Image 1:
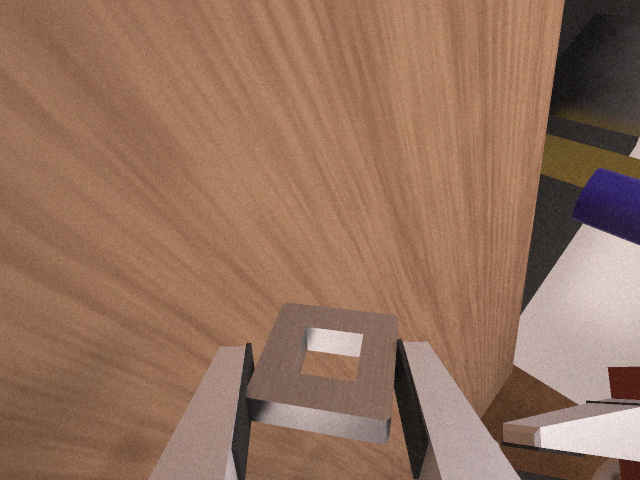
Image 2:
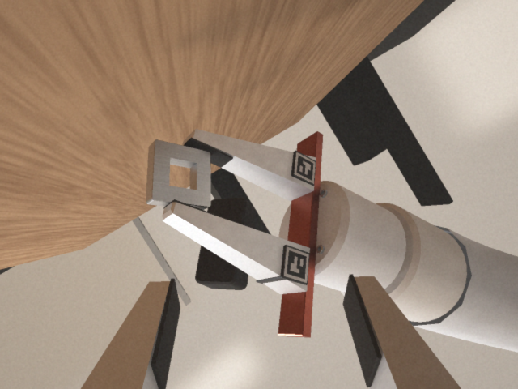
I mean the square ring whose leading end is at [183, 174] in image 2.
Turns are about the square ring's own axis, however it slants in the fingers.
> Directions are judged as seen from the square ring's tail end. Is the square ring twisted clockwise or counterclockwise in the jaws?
Clockwise
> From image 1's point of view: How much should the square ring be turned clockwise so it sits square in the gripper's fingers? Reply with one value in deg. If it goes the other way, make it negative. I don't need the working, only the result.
-14
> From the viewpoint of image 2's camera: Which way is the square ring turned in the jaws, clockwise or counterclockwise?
Counterclockwise
